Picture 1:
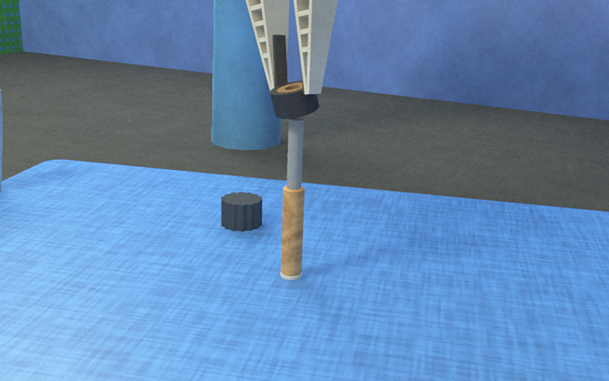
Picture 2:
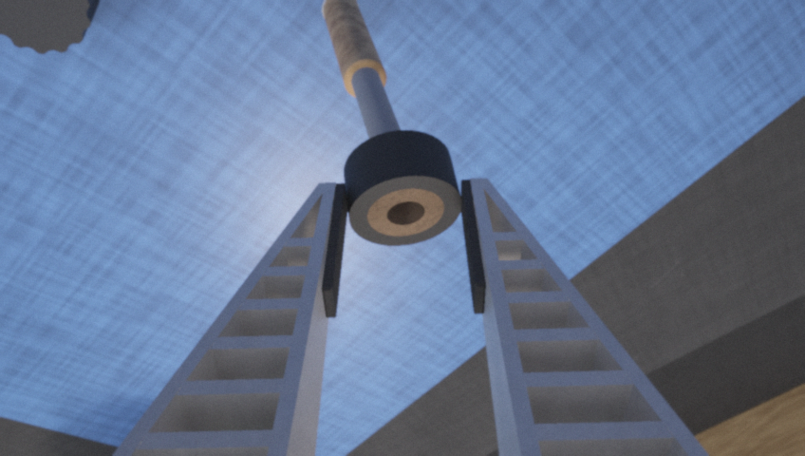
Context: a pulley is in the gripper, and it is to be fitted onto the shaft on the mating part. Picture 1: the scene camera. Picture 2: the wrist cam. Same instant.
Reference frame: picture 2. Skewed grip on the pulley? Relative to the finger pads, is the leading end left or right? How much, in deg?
8° left
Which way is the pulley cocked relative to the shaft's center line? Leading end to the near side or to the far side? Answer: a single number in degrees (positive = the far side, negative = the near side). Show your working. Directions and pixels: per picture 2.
If it were straight, the pulley would be seen about 36° from end-on
It's seen about 49° from end-on
Its back end leans 49 - 36 = 13° to the far side, so its leading end points to the near side
Answer: -13
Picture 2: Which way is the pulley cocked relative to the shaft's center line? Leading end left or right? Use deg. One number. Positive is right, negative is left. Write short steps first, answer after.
Leading end at (397, 166)
10 mm back along its center line: (402, 196)
If it were straight, that would be at (405, 189)
The difference has a component of 4.9 px left
At about 4.04 px/mm, that's 4.9 / 4.04 = 1.2 mm
Its back end leans asin(1.2 / 10) = 7° that way, so its leading end points right
Answer: 7
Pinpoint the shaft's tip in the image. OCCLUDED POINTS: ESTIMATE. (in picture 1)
(296, 119)
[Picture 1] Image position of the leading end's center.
(297, 111)
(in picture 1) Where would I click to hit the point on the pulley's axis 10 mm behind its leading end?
(294, 95)
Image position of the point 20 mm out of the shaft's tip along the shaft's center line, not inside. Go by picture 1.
(297, 86)
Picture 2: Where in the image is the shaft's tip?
(393, 157)
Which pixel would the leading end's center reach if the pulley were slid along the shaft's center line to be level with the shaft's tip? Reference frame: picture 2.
(393, 156)
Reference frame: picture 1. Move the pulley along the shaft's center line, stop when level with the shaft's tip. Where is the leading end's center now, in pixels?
(297, 119)
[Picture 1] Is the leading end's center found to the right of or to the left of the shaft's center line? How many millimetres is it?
0.5 mm right
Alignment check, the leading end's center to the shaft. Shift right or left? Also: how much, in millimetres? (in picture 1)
0.5 mm left
